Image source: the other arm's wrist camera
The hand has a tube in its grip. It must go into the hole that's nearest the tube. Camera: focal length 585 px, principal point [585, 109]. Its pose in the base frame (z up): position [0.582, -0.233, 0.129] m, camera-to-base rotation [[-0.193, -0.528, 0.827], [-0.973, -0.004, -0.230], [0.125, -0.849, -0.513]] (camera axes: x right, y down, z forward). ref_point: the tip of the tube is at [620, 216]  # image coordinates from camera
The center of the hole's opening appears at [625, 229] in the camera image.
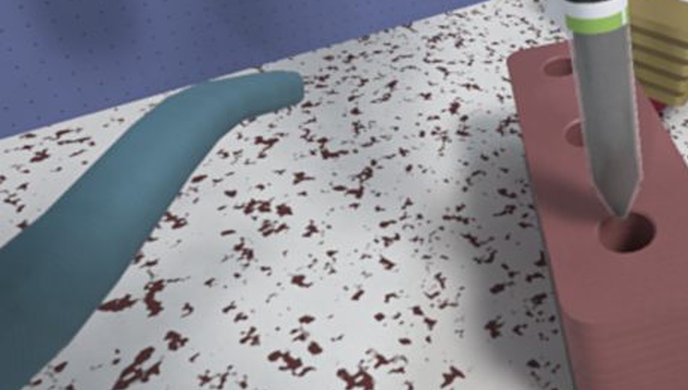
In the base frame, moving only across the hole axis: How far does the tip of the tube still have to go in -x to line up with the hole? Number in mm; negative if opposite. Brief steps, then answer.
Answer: Move right ≈ 0.8 mm, along [-0.18, -0.96, 0.23]
Move away from the camera ≈ -1.9 mm, along [0.98, -0.17, 0.05]
x: 0.8 × -0.18 + -1.9 × 0.98 = -2.0 mm
Final answer: 2.0
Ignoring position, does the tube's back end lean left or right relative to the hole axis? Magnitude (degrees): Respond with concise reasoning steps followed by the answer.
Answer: Tip at [620, 216]
30 mm back along its center line: [605, 91]
If it were straight, that would be at [608, 95]
The difference has a component of 2.1 px left
At about 5.53 px/mm, that's 2.1 / 5.53 = 0.4 mm
Its back end leans asin(0.4 / 30) = 1° that way, so its tip points right
Final answer: left, 1 degree
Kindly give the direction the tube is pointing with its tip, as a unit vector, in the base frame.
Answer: [-0.05, -0.24, -0.97]
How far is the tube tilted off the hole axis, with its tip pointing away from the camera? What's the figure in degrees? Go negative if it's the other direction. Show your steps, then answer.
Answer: Tip at [620, 216]
30 mm back along its center line: [605, 91]
If it were straight, that would be at [608, 95]
The difference has a component of 4.8 px away from the camera
At about 2.99 px/mm, that's 4.8 / 2.99 = 1.6 mm
Its back end leans asin(1.6 / 30) = 3° that way, so its tip points towards the camera
Final answer: -3
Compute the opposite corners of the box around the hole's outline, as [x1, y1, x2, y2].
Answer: [597, 209, 654, 251]
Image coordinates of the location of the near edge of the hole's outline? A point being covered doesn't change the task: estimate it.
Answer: [627, 251]
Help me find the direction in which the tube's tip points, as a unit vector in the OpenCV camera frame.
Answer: [0.12, 0.85, 0.51]
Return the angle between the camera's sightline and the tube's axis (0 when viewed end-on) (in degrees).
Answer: 49 degrees
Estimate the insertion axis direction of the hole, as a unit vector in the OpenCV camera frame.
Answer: [0.11, 0.82, 0.56]
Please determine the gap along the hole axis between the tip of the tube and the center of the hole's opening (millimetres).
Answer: 2.1 mm
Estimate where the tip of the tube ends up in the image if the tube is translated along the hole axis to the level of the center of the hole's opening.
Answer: [621, 223]
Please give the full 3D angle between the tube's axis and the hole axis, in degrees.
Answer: 3 degrees
